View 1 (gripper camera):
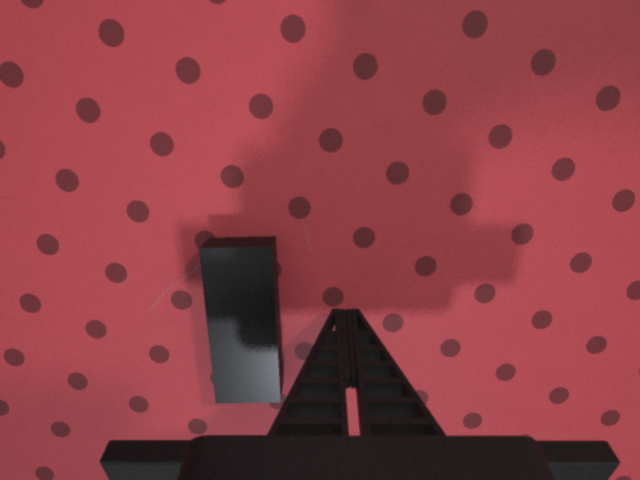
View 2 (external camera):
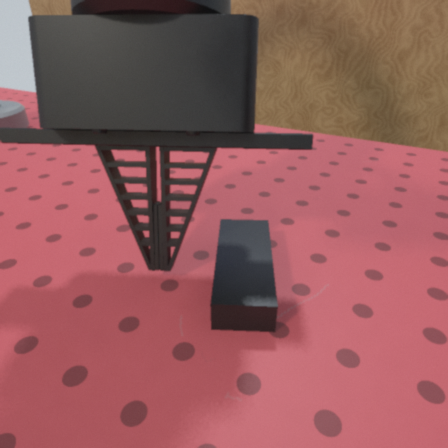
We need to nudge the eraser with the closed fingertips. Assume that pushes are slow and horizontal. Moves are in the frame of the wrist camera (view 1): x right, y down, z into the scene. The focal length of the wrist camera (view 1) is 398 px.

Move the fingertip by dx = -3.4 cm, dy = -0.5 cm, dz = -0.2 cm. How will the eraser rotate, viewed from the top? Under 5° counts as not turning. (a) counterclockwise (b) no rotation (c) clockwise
a

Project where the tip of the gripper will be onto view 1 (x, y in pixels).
(250, 301)

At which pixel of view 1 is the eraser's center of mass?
(245, 321)

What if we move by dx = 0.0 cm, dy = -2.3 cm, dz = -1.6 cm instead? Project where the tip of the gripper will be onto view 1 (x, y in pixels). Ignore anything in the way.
(348, 253)

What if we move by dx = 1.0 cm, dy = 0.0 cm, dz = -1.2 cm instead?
(377, 321)

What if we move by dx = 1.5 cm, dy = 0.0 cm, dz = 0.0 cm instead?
(387, 314)

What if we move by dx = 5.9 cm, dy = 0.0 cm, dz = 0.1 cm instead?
(505, 314)

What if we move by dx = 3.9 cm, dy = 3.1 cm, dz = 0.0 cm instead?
(451, 399)
